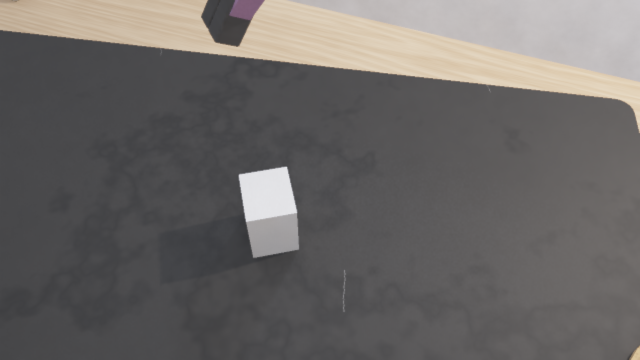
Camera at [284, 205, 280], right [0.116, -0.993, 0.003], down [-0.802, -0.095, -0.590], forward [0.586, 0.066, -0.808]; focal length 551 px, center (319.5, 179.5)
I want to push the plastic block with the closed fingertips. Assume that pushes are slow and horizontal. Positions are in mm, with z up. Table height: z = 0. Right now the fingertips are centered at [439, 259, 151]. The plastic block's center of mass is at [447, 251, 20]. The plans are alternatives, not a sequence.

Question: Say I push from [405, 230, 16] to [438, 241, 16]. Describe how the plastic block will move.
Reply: It slides, and turns counterclockwise by about 30° (seen from above).

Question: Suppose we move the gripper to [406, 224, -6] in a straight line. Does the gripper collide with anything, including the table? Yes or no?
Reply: Yes

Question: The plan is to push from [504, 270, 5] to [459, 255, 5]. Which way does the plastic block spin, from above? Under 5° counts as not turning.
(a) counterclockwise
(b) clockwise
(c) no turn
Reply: c

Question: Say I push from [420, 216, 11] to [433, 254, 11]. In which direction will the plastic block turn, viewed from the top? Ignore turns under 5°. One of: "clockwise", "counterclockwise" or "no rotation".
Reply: clockwise
